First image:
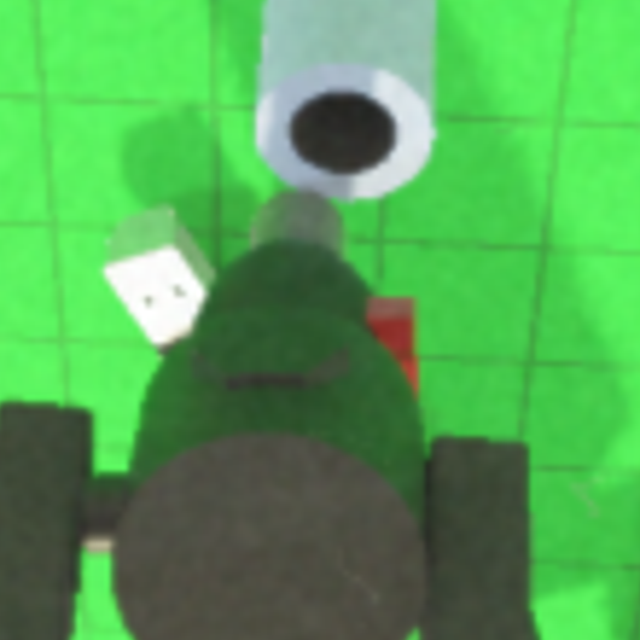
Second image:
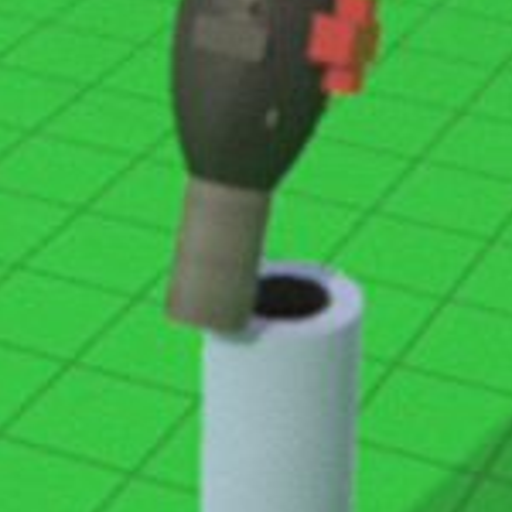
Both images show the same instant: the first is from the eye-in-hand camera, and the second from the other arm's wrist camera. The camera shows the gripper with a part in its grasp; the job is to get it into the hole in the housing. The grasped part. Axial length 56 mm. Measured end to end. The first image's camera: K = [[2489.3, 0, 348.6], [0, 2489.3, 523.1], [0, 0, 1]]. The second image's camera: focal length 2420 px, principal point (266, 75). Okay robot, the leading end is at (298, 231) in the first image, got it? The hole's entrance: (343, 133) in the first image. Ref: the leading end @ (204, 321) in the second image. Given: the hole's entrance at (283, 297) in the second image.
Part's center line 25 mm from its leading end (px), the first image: (287, 360)
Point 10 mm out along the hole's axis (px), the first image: (338, 221)
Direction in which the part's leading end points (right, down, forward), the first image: [0.01, -0.47, 0.88]
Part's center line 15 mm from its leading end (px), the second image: (237, 147)
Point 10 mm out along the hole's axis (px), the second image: (287, 195)
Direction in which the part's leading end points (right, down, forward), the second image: [-0.19, 0.98, 0.09]
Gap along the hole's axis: 1.5 mm
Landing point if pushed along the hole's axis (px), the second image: (204, 336)
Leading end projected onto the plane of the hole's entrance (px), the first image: (299, 218)
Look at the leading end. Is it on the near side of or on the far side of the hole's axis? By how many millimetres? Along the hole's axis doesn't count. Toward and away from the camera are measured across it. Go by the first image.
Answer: 9.2 mm to the far side
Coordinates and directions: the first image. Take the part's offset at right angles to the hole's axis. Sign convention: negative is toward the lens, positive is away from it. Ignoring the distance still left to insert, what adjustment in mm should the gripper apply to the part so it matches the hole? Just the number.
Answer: -9.2
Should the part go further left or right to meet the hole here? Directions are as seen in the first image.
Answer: right
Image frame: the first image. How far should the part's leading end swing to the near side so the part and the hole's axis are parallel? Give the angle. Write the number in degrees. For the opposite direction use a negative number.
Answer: 21.7
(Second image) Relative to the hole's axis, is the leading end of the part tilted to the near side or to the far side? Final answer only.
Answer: Near side
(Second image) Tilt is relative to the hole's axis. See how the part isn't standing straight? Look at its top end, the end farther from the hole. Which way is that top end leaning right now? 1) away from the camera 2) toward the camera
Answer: 1
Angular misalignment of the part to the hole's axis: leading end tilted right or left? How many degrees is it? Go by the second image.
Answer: 9.2 degrees left
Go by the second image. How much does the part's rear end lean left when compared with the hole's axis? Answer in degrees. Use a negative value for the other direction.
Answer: -9.2
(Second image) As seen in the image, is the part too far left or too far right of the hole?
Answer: Too far left
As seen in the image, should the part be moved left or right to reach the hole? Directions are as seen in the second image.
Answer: Right
